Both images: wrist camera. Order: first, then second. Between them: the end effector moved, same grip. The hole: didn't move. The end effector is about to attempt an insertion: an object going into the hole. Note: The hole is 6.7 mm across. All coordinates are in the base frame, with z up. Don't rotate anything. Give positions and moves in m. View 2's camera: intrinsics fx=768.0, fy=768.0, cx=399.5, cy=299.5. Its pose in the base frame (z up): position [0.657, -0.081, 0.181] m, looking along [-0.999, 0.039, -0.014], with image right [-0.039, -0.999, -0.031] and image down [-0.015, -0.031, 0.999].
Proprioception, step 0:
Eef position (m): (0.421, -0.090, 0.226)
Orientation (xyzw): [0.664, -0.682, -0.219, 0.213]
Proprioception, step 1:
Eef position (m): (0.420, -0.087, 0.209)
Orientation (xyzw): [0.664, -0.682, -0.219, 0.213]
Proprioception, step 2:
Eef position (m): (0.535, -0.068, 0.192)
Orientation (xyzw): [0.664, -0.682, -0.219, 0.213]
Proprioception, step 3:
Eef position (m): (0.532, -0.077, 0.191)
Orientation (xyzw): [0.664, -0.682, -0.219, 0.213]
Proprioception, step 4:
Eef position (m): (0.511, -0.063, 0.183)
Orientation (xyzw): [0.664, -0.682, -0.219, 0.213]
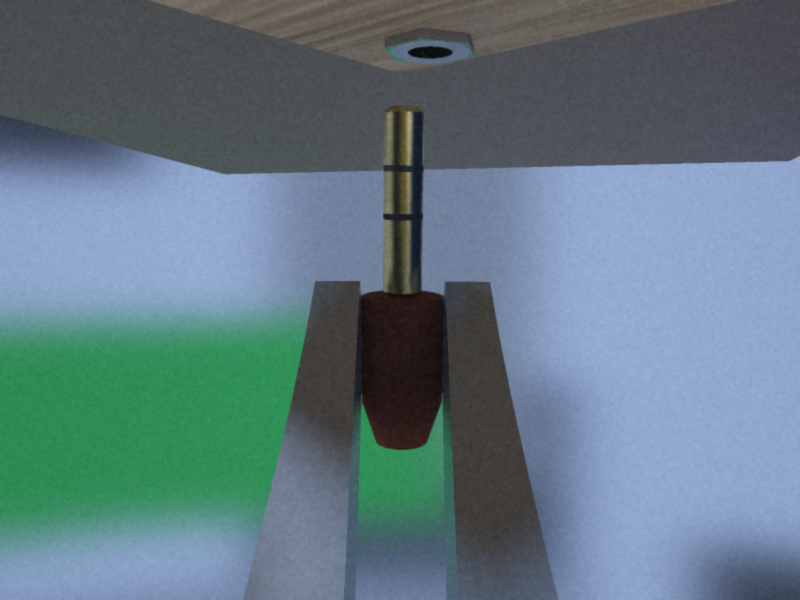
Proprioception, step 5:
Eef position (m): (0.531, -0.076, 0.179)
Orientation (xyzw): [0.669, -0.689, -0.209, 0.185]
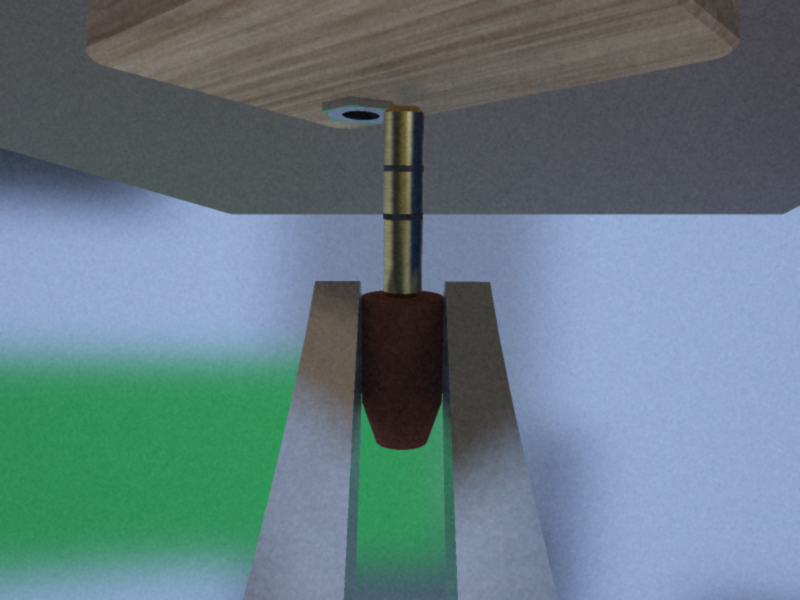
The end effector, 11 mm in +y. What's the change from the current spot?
(0.000, 0.011, 0.000)
